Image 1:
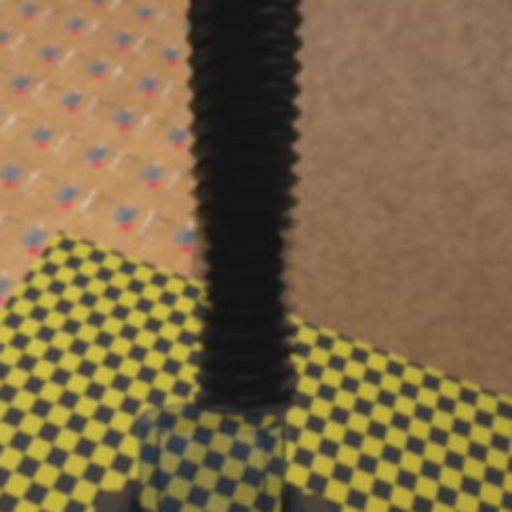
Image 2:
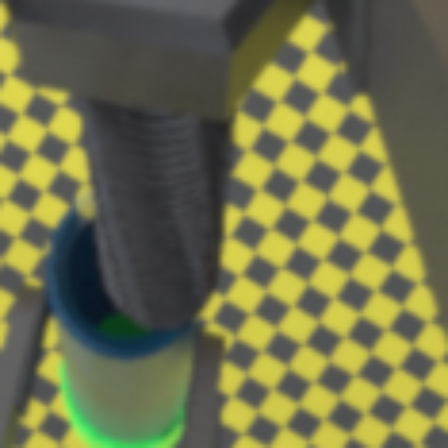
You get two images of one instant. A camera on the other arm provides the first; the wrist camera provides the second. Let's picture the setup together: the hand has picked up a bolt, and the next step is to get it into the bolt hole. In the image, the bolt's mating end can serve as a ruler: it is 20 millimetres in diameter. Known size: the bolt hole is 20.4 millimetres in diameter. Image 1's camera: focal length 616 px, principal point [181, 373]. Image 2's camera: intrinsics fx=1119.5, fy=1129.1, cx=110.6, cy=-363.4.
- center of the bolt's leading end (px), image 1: [245, 405]
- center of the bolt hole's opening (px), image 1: [212, 416]
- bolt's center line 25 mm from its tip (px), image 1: [244, 268]
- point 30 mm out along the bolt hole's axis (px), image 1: [214, 251]
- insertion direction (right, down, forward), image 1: [0.00, 0.99, 0.16]
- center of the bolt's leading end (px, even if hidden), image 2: [162, 265]
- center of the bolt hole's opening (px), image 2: [125, 266]
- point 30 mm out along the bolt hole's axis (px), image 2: [124, 209]
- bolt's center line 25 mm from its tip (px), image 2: [160, 217]
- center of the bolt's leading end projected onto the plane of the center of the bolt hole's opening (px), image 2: [162, 268]
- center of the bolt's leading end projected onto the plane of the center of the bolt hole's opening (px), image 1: [244, 415]
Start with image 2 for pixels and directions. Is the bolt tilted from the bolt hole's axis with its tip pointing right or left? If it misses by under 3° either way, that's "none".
none
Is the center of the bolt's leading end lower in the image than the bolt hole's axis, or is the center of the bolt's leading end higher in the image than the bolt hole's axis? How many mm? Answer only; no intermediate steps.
0.4 mm lower
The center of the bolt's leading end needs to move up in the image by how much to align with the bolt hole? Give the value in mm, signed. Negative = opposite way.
0.4
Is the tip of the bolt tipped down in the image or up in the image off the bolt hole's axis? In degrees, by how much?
0°
